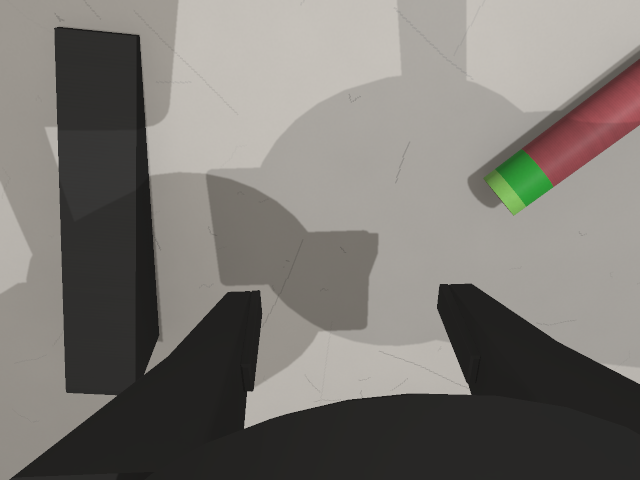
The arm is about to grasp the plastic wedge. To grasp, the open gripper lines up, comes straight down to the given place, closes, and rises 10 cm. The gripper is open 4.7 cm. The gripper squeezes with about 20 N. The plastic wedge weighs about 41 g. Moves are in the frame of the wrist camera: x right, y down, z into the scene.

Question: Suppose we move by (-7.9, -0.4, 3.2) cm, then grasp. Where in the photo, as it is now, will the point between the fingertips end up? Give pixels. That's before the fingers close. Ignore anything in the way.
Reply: (104, 274)

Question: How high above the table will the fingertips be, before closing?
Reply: 1.7 cm

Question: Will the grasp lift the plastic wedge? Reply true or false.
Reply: true

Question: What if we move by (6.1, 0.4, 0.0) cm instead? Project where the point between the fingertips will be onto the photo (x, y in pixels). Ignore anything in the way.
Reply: (580, 313)

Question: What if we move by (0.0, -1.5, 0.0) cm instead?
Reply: (349, 244)

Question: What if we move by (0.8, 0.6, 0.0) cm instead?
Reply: (380, 322)

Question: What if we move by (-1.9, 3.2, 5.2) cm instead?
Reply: (290, 368)
